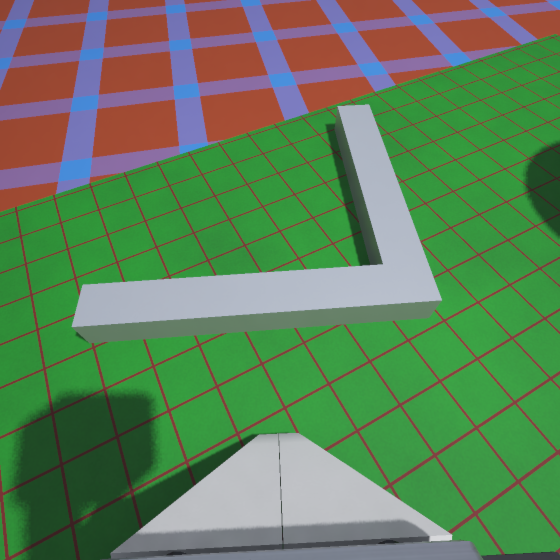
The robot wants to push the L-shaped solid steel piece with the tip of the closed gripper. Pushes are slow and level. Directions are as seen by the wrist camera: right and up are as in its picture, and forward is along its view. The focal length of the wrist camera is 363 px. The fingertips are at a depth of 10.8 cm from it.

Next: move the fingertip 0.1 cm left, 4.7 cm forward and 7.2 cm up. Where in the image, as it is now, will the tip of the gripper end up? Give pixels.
(276, 221)

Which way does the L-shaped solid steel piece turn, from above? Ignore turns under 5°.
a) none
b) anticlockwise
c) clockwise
c

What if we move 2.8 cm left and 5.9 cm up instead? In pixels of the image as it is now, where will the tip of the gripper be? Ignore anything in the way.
(185, 241)

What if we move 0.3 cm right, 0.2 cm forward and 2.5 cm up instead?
(287, 354)
